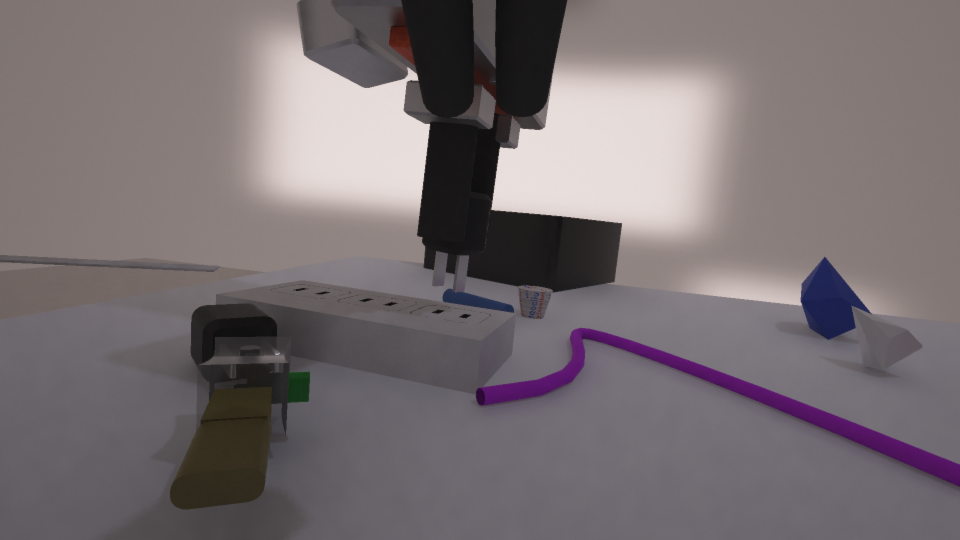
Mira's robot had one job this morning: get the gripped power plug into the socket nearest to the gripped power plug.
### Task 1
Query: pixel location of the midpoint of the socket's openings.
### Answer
(451, 313)
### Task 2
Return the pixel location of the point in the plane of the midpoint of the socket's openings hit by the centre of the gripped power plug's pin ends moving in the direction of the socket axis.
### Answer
(446, 310)
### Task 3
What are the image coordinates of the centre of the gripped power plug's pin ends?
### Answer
(448, 288)
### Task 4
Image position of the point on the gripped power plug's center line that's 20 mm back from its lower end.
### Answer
(453, 244)
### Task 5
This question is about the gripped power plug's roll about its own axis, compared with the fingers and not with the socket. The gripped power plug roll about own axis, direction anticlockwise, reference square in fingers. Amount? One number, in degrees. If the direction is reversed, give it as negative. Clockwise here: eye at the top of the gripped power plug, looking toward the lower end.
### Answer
-22
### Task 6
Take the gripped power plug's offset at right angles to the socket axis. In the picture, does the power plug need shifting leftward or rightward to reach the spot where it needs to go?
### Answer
It needs shifting rightward.
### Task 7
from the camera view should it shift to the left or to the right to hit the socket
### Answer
to the right
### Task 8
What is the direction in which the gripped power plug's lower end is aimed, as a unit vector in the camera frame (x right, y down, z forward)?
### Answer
[-0.13, 0.98, 0.13]
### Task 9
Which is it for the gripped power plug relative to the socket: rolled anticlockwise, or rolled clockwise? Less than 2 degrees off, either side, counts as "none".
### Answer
Clockwise
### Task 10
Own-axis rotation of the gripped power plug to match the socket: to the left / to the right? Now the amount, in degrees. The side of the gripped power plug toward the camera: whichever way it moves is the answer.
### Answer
Right, 22 degrees
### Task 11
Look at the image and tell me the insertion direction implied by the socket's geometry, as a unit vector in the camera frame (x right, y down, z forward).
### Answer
[-0.09, 0.99, 0.12]
